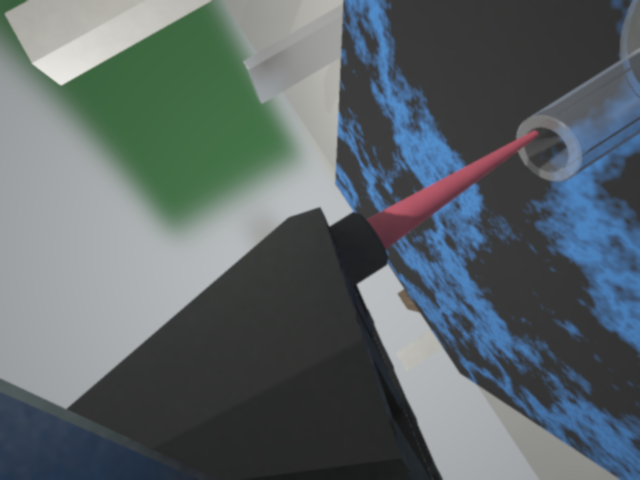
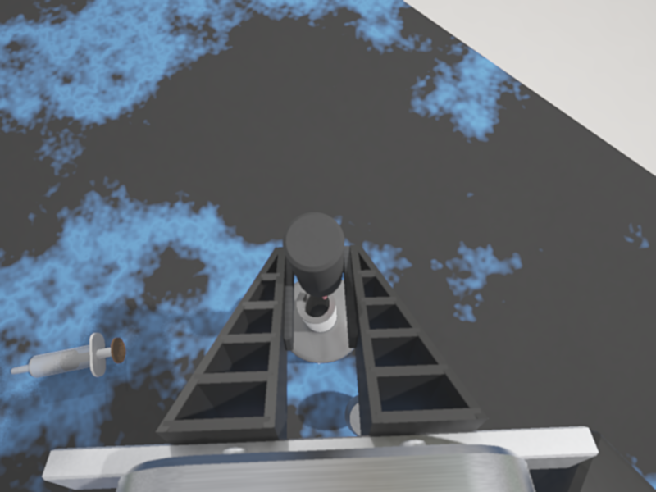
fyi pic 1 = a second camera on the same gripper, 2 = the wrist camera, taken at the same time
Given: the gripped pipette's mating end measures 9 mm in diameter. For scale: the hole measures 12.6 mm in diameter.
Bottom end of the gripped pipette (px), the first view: [535, 133]
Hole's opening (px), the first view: [544, 150]
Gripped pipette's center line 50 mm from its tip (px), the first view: [369, 238]
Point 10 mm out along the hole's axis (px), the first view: [513, 170]
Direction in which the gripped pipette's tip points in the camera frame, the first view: [0.85, -0.53, 0.06]
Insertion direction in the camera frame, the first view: [0.85, -0.53, 0.06]
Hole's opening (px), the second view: [315, 303]
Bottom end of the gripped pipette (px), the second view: [324, 297]
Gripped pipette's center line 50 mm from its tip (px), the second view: [320, 274]
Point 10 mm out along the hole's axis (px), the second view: [314, 300]
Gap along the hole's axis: 0.1 mm
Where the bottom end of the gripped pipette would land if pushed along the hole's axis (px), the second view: [324, 297]
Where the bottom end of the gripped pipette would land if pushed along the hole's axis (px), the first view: [535, 133]
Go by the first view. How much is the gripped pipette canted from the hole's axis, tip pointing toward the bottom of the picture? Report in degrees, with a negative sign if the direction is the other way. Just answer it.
0
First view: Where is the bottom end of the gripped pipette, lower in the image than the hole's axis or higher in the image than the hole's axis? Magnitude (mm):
Higher, 4.8 mm
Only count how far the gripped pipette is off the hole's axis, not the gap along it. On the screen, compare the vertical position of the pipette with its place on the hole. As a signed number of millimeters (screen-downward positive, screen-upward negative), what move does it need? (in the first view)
+4.8 mm
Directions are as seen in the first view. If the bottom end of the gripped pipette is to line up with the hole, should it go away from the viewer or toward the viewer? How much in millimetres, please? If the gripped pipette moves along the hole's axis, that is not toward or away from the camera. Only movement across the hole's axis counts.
Away, 0.8 mm
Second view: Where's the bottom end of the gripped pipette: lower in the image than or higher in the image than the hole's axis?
Higher
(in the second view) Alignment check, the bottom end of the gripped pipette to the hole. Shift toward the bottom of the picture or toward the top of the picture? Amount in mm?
Down, 2.9 mm
